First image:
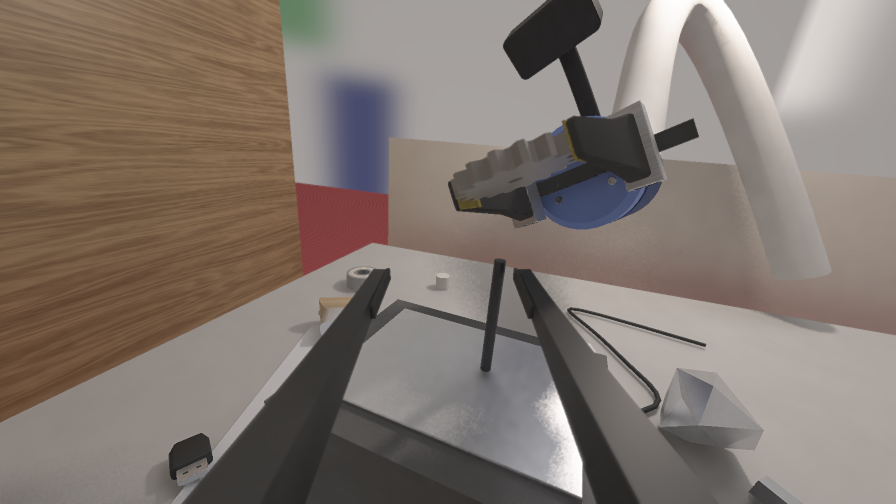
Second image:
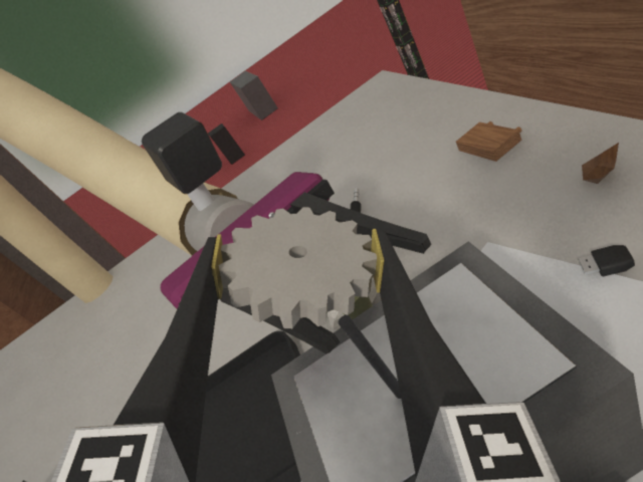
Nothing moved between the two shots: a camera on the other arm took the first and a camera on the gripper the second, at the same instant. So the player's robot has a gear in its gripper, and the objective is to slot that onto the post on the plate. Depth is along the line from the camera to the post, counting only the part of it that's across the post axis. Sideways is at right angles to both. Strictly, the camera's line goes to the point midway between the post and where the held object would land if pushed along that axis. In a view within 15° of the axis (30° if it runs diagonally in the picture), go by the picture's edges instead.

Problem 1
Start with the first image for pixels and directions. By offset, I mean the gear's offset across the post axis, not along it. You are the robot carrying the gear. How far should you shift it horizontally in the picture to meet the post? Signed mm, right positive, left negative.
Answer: -2 mm

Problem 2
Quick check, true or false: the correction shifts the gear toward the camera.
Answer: True

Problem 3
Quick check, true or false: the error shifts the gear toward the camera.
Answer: False

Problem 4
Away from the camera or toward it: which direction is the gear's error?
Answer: Away from the camera.

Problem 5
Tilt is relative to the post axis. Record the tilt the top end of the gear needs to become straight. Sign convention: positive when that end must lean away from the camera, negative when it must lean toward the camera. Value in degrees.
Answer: -16°

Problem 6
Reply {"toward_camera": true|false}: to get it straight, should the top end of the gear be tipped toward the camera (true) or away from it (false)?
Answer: {"toward_camera": true}

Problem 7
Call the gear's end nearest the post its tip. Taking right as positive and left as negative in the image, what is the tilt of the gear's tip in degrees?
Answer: 25°
